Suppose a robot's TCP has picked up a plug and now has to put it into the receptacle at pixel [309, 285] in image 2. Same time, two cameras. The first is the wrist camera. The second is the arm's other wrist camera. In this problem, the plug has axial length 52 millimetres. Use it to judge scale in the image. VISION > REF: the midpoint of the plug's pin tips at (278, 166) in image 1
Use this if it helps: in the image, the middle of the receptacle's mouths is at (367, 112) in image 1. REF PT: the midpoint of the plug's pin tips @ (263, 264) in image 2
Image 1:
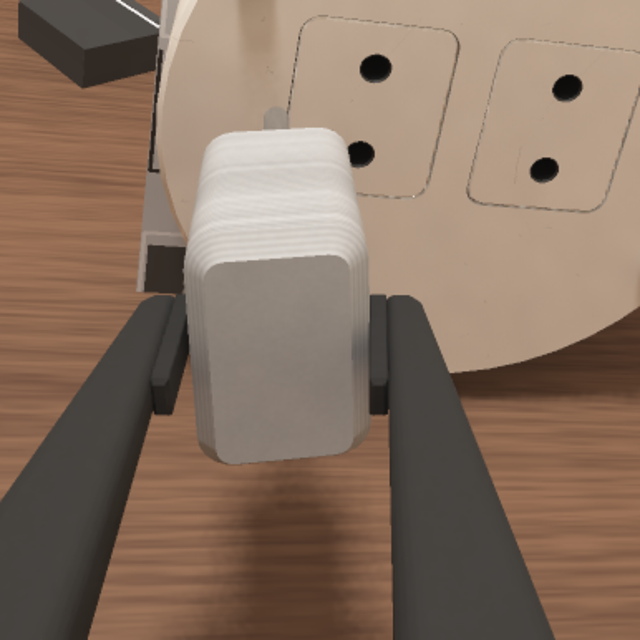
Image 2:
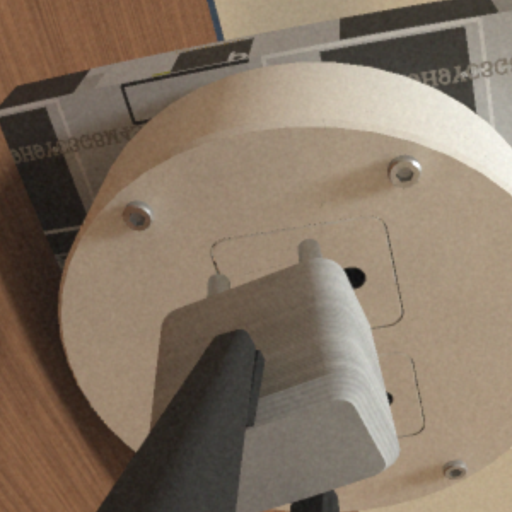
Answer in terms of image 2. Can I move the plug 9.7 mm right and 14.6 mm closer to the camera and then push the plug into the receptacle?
Not yet. That move goes the wrong way. Tilt the plug's back end 6° left and 3° farther from the camera, pivoting on its tip. Turn it 10° clockwise, as seen from its back end. Move the plug 9.7 mm right and 14.6 mm farther from the camera. Then push it straight in.
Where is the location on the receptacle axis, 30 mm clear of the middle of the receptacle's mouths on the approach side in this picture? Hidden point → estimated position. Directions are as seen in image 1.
(388, 204)
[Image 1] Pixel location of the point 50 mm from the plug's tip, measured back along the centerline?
(281, 351)
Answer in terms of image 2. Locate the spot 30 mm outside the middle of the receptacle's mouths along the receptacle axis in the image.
(304, 381)
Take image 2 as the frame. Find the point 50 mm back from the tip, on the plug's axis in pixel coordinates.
(275, 456)
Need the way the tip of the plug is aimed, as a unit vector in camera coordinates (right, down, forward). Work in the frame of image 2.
[-0.13, -0.42, 0.90]
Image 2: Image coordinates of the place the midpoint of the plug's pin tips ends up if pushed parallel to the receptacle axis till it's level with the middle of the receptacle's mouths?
(268, 225)
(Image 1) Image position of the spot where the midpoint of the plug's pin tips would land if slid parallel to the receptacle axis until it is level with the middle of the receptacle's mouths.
(277, 127)
